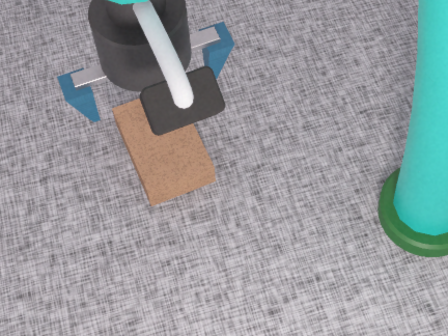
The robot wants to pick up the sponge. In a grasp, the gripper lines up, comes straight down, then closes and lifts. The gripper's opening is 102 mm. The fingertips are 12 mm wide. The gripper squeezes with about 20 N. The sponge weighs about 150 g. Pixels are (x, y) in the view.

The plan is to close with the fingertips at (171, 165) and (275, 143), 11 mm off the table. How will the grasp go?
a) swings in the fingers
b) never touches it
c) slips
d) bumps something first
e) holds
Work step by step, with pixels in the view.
Way in: a finger hits the sponge at (170, 160).
Answer: d
